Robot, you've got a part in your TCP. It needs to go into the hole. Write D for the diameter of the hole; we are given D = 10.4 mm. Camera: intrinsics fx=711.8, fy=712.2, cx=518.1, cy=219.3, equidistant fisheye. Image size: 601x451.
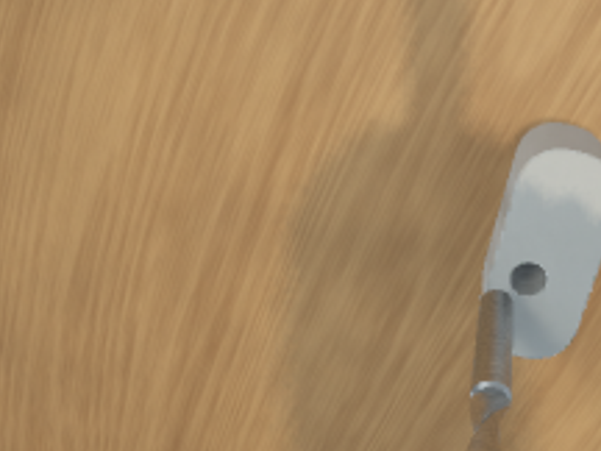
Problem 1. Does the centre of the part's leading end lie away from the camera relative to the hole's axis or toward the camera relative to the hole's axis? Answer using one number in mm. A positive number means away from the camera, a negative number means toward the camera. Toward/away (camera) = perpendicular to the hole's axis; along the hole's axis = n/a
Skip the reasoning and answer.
4
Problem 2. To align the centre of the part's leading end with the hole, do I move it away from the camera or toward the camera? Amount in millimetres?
Toward, 4 mm
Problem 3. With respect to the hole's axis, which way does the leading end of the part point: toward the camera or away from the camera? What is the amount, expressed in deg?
0 degrees
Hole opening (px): (528, 280)
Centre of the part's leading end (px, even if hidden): (496, 303)
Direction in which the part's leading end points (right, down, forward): [0.00, -0.35, 0.94]
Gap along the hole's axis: 7 mm
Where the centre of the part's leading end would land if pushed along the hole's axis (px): (497, 291)
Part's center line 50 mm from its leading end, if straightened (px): (490, 407)
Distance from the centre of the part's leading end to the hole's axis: 10 mm
